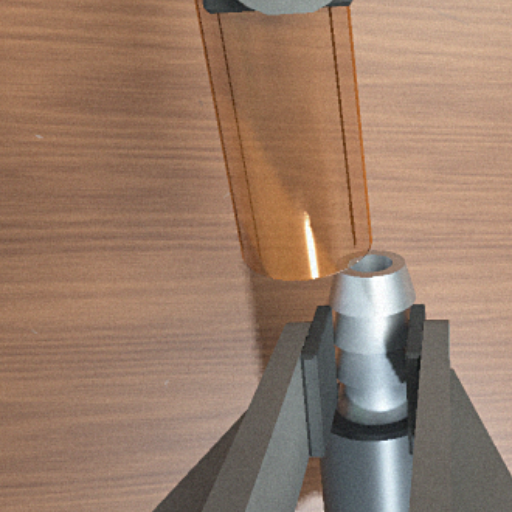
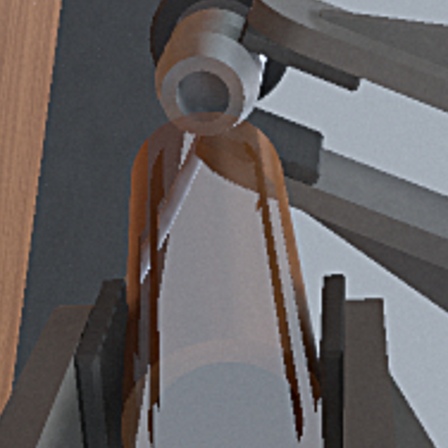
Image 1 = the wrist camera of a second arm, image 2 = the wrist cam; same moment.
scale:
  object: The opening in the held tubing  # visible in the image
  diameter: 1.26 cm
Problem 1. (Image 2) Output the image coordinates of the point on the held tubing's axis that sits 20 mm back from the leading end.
(214, 266)

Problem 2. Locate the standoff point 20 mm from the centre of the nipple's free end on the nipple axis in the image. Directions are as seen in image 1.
(362, 120)

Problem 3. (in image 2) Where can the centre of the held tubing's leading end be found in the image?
(207, 180)

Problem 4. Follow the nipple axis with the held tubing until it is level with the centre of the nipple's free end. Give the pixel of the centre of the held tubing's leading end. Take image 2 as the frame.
(210, 167)

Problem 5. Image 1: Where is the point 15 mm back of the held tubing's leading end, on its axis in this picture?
(293, 141)

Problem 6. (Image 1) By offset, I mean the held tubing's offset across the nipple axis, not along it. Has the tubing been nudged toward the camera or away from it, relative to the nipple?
Toward it

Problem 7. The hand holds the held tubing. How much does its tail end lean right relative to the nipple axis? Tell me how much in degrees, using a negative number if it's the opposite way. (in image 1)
-2

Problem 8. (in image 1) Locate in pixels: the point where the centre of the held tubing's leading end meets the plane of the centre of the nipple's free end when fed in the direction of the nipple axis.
(310, 275)

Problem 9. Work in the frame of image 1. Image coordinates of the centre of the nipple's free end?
(370, 263)

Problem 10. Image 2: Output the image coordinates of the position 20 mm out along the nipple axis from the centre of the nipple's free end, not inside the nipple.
(182, 158)

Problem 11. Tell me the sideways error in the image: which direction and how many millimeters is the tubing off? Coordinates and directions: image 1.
Left, 8.2 mm

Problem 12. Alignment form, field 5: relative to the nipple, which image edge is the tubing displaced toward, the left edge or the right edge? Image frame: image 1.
Left edge

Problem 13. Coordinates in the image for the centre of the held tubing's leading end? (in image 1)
(307, 246)

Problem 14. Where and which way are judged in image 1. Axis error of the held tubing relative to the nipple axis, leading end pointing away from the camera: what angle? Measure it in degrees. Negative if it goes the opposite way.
8

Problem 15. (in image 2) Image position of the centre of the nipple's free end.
(202, 96)

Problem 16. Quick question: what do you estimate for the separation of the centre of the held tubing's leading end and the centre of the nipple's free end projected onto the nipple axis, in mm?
4.1

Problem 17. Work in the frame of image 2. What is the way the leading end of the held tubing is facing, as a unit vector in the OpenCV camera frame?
[-0.16, -0.44, 0.89]

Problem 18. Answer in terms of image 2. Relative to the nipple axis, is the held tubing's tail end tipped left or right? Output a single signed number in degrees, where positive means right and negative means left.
8

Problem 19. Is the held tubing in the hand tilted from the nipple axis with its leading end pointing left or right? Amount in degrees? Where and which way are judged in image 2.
8 degrees left

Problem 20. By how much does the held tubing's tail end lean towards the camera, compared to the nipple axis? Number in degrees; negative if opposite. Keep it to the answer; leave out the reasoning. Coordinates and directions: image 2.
-2

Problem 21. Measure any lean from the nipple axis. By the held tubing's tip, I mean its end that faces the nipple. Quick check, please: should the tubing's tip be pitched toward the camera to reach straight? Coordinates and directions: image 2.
No
